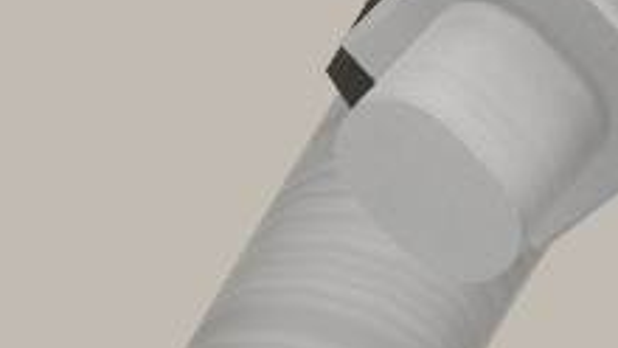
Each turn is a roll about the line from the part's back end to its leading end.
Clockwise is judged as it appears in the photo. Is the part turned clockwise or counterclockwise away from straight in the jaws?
counterclockwise

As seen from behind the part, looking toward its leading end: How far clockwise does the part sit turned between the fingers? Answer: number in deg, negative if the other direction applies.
16
